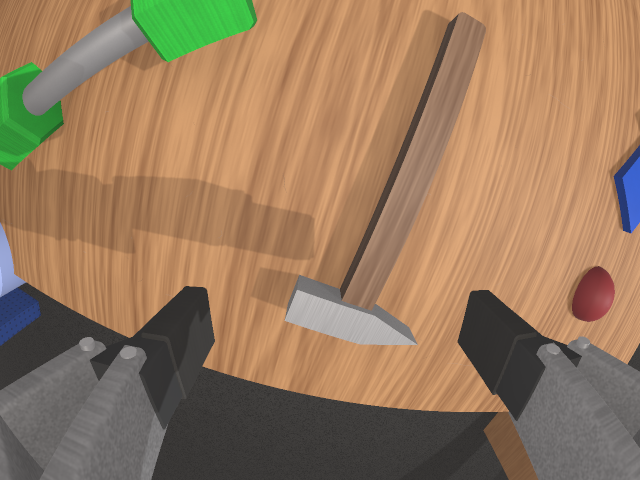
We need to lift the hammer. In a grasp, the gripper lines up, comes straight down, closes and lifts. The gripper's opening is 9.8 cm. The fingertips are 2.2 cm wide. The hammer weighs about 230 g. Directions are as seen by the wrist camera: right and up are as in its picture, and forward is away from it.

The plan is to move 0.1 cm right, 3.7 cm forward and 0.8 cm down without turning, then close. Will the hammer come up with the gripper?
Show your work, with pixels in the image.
Open fingertips: [240, 313] and [432, 315]
Their height above the table: 3.2 cm
Way in: clear.
Between the pads: nothing. They close 1.1 cm short of it.
Answer: No

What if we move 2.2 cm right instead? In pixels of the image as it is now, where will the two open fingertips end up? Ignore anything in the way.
[267, 319] and [506, 313]

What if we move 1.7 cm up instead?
[209, 272] and [465, 275]

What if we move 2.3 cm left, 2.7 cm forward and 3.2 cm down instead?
[192, 360] and [388, 369]

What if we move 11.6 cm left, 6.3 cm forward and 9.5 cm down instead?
[117, 399] and [233, 423]
